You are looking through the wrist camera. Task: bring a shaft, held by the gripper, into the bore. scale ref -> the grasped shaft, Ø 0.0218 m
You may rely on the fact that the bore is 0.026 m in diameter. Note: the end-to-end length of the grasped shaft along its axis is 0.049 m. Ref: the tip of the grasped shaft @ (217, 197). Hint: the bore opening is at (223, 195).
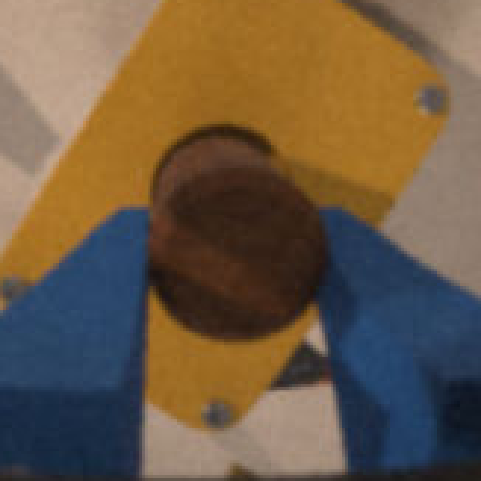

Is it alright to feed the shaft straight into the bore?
Yes. It's lined up and straight, so slide it straight in.
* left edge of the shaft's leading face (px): (167, 197)
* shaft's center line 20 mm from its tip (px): (224, 216)
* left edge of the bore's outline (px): (150, 196)
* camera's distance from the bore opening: 13.6 cm
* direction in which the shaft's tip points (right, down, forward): [0.00, -0.05, 1.00]
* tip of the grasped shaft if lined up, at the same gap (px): (223, 196)
